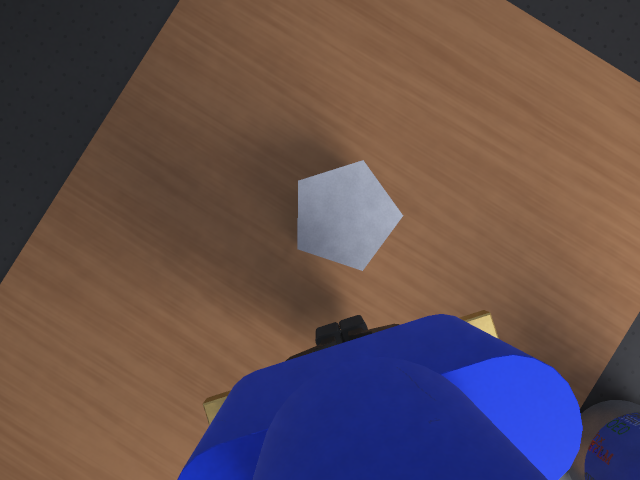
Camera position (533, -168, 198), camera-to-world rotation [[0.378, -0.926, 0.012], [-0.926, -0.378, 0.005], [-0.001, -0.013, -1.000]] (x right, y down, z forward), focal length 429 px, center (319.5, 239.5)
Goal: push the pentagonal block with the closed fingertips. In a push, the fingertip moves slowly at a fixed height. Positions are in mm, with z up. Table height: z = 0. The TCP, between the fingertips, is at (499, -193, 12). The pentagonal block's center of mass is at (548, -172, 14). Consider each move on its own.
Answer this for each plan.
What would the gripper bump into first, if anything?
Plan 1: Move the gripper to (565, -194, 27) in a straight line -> The pentagonal block
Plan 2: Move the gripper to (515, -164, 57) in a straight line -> Nothing
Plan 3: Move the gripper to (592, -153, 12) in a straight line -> The pentagonal block
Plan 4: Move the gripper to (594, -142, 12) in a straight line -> The pentagonal block
